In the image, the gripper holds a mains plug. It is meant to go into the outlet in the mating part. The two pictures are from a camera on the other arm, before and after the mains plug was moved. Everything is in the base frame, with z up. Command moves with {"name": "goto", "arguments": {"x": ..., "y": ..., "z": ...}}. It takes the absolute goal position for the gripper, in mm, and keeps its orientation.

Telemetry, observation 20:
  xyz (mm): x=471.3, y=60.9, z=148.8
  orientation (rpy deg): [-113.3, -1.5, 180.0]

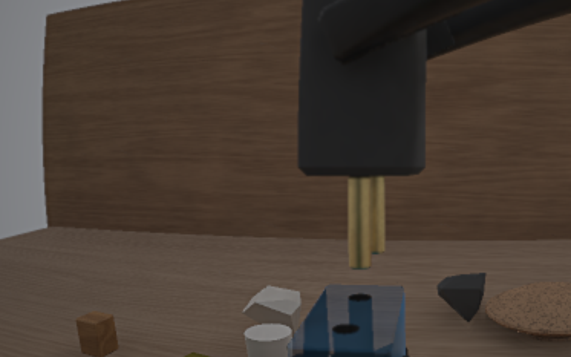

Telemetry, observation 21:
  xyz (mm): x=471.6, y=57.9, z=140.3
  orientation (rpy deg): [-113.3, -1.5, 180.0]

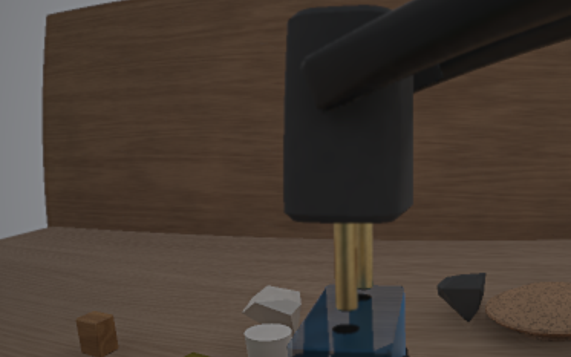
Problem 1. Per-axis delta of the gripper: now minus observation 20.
x=0.3, y=-3.0, z=-8.5

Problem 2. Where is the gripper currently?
x=471.6, y=57.9, z=140.3

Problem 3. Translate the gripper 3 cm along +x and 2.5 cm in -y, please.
{"name": "goto", "arguments": {"x": 501.6, "y": 32.9, "z": 140.3}}
